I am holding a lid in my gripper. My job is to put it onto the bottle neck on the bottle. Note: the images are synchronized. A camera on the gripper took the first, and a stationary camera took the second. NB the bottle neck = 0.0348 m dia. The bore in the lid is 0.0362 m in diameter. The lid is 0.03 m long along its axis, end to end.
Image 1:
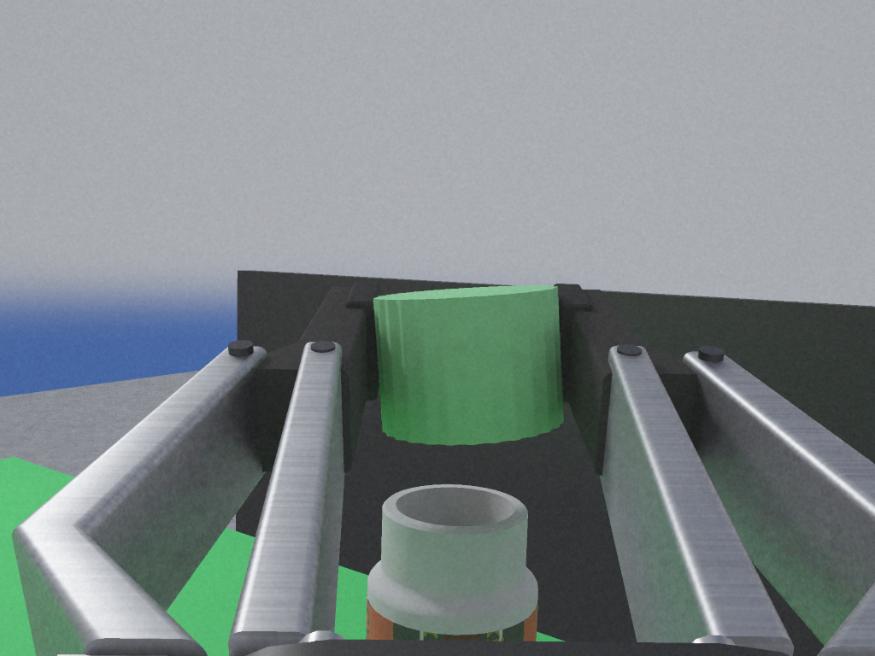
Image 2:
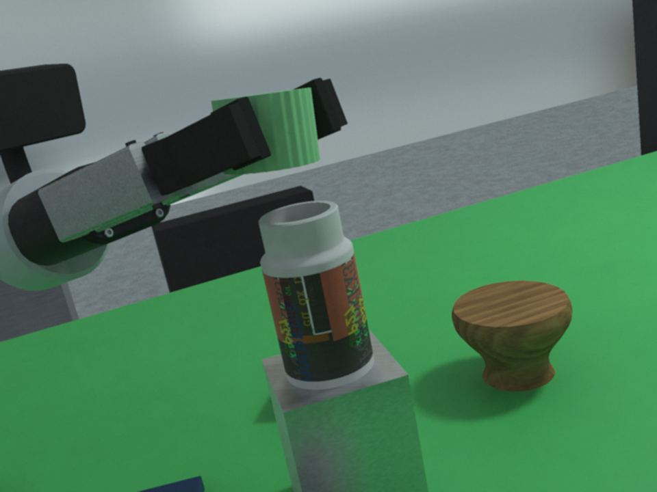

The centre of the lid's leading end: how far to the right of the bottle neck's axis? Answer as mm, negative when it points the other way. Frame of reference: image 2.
-6.8
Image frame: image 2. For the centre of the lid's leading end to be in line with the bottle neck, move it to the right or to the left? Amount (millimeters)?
right, 6.8 mm
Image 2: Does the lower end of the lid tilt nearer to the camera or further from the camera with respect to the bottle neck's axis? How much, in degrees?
nearer, 4°
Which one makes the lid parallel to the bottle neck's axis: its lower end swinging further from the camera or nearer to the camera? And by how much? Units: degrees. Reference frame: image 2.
further, 4°
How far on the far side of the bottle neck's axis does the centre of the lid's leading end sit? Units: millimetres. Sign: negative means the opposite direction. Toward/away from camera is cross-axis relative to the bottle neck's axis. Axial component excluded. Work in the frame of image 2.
1.8
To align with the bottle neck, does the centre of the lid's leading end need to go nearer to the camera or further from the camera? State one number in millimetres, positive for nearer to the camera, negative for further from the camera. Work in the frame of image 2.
1.8
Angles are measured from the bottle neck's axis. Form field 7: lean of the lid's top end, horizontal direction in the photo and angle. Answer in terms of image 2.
Right, 4°
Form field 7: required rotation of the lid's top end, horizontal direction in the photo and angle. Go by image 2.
Left, 4°
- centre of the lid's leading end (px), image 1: (472,422)
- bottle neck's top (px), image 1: (455,505)
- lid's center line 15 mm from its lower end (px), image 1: (468,357)
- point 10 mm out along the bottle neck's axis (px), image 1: (456,464)
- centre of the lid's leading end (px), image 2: (271,165)
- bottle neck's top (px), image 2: (297,212)
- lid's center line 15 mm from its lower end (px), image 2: (266,130)
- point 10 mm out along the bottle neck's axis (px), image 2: (293,189)
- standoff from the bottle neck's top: 21.7 mm
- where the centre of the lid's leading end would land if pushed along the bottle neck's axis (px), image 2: (282,214)
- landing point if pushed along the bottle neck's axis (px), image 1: (469,514)
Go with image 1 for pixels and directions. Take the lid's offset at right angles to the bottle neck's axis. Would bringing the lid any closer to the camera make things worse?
Yes
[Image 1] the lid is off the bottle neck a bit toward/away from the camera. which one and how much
toward, 6.2 mm
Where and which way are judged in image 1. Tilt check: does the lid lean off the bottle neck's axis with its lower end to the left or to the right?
right
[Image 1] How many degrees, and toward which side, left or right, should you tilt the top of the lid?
5 degrees, right
